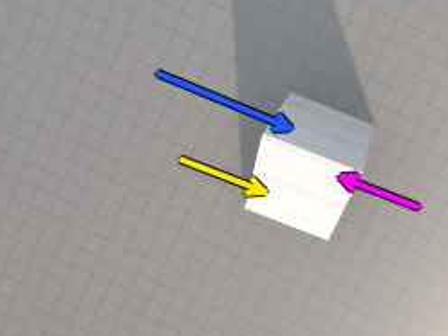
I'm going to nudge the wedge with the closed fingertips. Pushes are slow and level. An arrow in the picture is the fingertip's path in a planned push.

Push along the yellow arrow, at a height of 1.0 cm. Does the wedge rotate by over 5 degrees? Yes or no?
Yes
